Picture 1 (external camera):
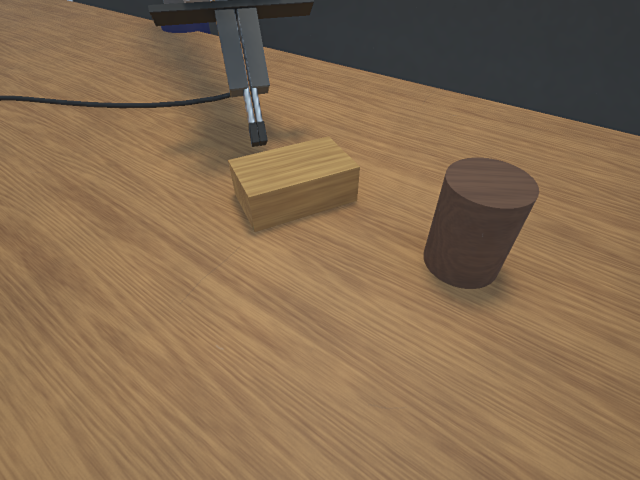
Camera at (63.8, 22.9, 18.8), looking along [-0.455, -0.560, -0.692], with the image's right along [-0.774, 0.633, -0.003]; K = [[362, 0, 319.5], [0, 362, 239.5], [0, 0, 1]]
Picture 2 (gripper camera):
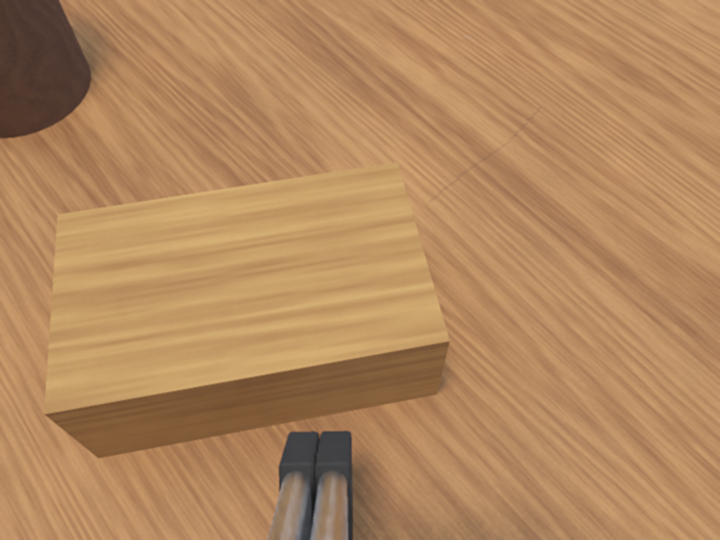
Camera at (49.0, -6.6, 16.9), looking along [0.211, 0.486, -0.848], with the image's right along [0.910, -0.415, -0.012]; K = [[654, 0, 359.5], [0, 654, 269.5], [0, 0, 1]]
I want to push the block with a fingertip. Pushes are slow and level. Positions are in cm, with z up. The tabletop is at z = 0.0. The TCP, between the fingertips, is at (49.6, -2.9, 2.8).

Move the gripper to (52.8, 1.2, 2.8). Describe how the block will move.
It slides, and turns counterclockwise by about 30° (seen from above).

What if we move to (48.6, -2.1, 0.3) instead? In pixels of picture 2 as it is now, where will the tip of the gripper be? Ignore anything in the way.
(275, 493)

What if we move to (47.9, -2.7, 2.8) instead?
(241, 505)

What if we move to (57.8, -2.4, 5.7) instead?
(673, 248)

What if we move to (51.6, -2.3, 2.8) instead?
(395, 415)

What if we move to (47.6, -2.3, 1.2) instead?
(233, 509)
